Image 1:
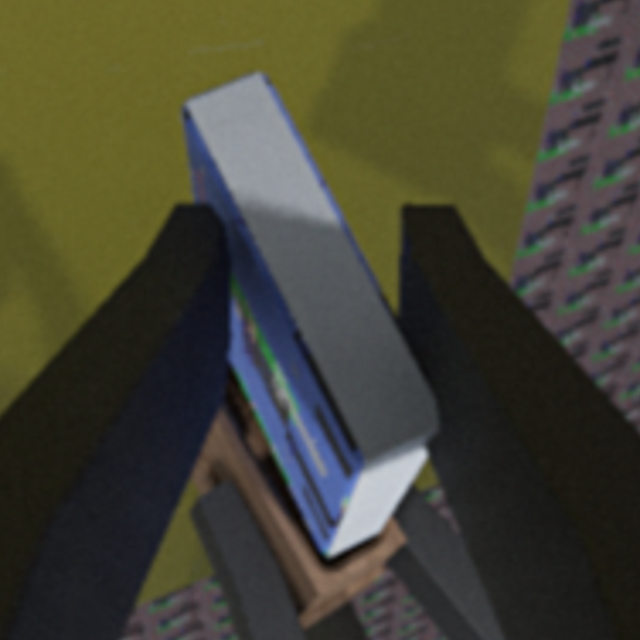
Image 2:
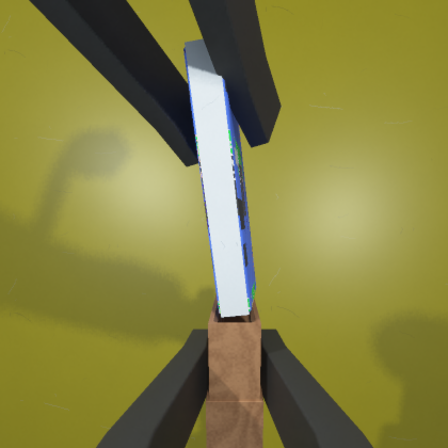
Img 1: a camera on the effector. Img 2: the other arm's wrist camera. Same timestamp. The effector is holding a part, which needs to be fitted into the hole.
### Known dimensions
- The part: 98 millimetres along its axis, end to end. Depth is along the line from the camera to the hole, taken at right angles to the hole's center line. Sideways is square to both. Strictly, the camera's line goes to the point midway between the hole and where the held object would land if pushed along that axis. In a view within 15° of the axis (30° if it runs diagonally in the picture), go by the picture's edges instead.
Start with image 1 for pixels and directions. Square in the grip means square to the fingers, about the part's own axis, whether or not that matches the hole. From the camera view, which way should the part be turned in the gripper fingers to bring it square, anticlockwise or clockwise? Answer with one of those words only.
clockwise

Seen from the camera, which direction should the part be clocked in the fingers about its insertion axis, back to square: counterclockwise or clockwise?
clockwise

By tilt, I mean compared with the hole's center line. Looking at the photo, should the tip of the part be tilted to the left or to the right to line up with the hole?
To the left.

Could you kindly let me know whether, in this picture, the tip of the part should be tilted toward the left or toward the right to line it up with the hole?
The tip should be tilted toward the left.

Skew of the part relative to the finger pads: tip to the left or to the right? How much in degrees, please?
left, 2°

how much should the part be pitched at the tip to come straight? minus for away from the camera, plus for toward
+6°

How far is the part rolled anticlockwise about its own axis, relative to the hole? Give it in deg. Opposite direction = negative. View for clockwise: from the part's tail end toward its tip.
-5

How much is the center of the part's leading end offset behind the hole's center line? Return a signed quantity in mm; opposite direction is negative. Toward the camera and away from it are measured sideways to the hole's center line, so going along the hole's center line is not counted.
2.8

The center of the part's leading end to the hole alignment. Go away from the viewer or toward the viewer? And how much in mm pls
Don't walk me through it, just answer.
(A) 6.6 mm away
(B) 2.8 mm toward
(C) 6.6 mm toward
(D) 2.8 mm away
B

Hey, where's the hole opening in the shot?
x=281, y=431

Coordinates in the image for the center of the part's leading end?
x=292, y=417

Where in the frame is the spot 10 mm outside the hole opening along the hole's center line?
x=287, y=417

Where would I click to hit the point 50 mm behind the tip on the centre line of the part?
x=298, y=350

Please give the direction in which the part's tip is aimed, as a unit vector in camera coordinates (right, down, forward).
[-0.04, 0.39, 0.92]

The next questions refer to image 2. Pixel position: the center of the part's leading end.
x=240, y=301

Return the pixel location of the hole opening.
x=234, y=306

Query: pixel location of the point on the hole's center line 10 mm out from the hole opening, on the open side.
x=234, y=285

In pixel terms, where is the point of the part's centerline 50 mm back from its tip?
x=227, y=191

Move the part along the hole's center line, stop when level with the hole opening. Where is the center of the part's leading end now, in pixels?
x=240, y=306

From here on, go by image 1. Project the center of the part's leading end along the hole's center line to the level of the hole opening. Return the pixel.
x=291, y=421
